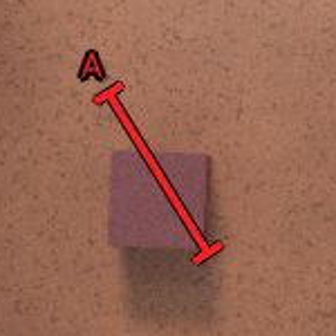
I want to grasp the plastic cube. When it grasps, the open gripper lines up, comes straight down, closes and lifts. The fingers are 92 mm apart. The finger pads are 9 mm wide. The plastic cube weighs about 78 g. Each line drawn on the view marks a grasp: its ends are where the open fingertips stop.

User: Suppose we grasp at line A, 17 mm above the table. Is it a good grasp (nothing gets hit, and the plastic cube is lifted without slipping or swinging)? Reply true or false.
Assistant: true
